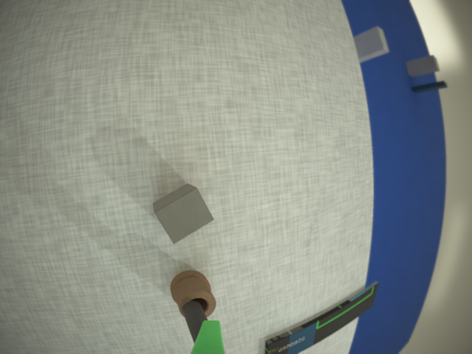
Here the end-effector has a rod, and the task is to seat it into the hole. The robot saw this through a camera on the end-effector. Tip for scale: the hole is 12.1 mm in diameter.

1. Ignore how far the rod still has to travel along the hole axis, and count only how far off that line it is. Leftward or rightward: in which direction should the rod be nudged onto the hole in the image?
Rightward

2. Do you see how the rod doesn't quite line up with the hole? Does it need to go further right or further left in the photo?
It needs to go further right.
